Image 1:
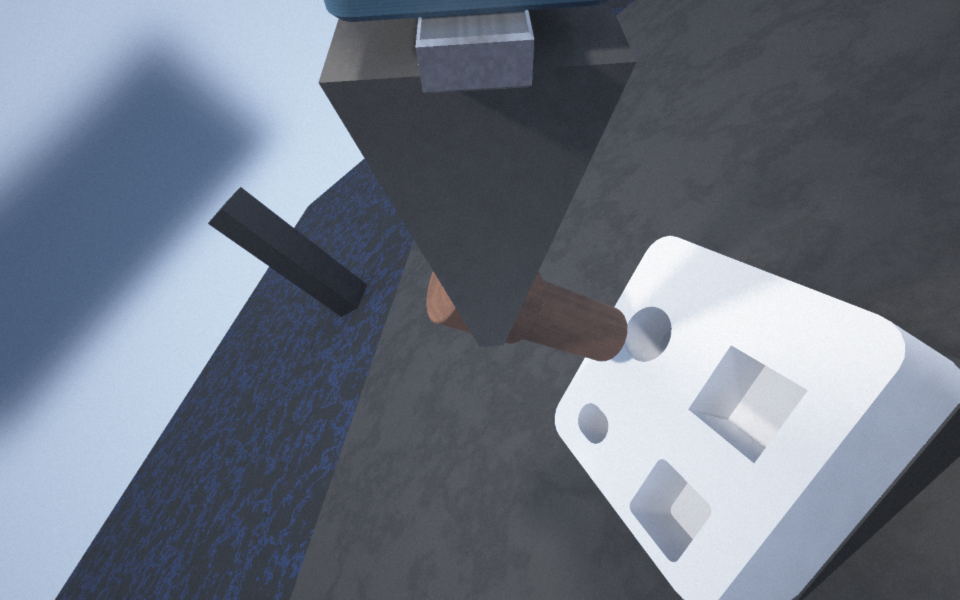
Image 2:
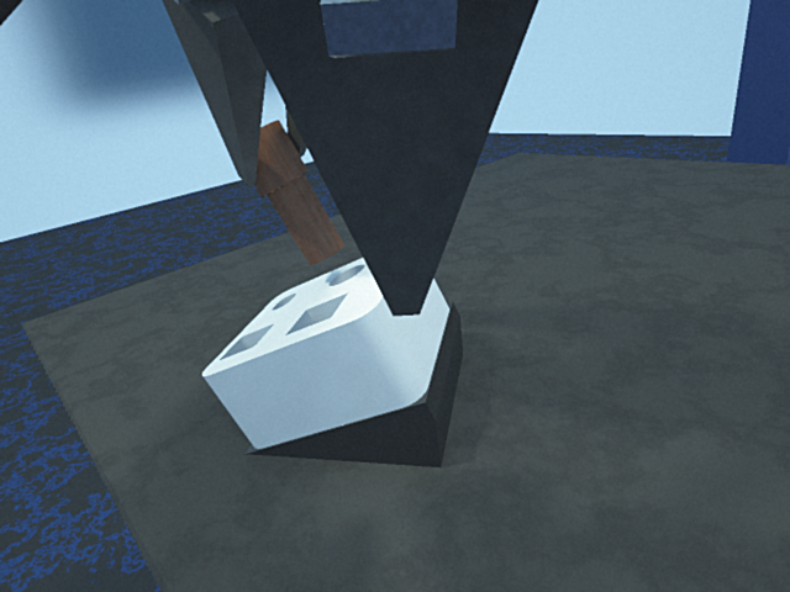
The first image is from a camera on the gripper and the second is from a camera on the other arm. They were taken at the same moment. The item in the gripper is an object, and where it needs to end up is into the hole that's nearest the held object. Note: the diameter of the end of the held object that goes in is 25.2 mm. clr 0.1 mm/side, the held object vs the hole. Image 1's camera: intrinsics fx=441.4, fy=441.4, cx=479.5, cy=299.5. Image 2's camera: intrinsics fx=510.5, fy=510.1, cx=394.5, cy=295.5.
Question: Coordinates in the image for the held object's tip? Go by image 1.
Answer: x=604, y=333

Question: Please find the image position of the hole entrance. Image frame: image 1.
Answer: x=646, y=333

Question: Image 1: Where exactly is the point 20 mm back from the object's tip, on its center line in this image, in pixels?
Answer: x=571, y=322

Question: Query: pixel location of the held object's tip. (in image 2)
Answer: x=327, y=254

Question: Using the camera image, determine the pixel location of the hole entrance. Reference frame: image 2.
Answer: x=346, y=275

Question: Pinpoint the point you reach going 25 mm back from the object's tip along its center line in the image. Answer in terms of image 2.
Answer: x=306, y=219

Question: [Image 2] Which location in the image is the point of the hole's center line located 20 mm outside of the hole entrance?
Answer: x=330, y=247

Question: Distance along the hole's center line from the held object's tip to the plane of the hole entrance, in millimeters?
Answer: 15.6 mm

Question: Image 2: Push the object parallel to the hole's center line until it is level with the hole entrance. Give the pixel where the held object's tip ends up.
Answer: x=339, y=275

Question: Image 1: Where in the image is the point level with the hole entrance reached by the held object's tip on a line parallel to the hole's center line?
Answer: x=628, y=342

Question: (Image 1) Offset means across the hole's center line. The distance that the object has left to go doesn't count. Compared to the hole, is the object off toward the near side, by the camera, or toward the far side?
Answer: Toward the far side, 7.9 mm.

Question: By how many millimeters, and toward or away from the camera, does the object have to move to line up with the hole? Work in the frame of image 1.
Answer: 7.9 mm toward the camera.

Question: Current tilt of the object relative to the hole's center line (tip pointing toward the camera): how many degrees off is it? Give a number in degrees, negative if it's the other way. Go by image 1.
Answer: 0

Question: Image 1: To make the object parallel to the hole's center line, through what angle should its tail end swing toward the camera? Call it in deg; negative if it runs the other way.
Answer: 0

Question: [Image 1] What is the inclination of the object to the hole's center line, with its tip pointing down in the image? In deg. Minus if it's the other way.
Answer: -1
